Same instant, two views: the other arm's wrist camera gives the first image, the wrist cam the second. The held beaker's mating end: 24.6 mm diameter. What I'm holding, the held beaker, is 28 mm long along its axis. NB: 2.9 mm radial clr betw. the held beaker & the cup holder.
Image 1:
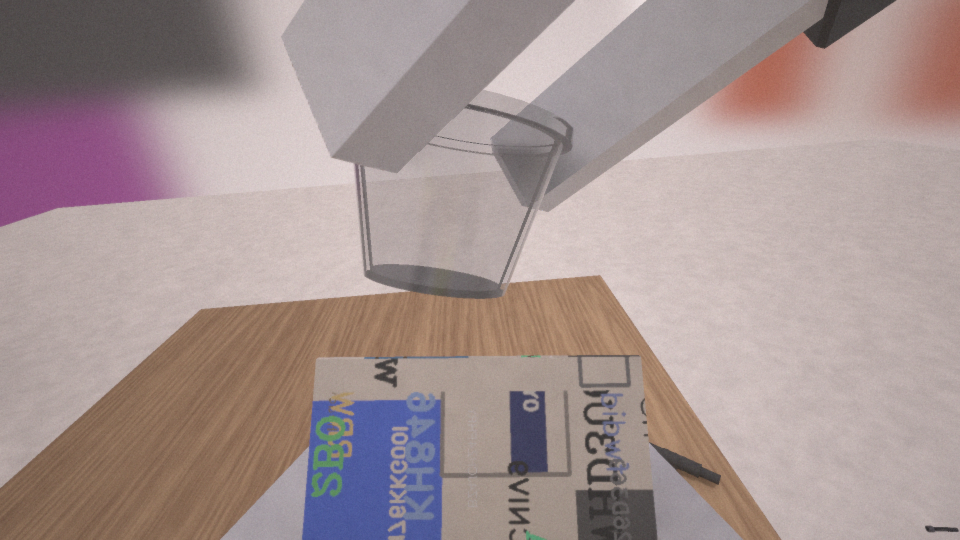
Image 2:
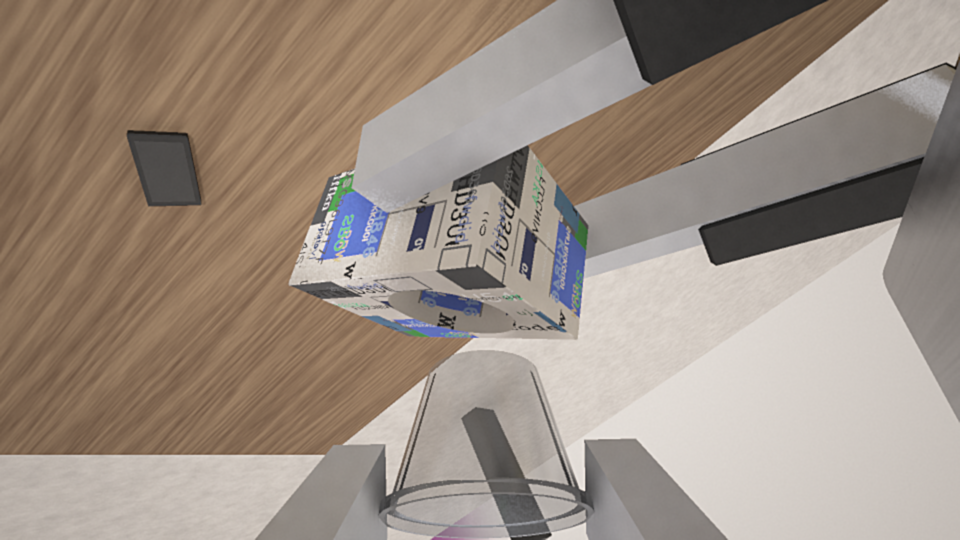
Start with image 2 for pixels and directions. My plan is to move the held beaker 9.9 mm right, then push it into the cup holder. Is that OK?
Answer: No. That move goes the wrong way. Swing the held beaker's back end 9° left and 20° to the far side, pivoting on its leading end. Move the held beaker 9.9 mm left. Then push it straight in.
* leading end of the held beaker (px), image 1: (435, 281)
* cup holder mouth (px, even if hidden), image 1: (469, 359)
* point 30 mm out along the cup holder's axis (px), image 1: (469, 207)
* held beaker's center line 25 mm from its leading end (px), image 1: (457, 136)
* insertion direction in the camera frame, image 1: [0.01, 0.97, -0.22]
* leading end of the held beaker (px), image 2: (483, 378)
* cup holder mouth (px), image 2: (451, 314)
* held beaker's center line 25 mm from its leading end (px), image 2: (486, 503)
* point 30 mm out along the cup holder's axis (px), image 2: (422, 450)
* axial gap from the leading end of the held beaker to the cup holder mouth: 13.1 mm
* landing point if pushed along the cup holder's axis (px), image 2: (493, 321)
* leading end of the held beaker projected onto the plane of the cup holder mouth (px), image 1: (434, 358)
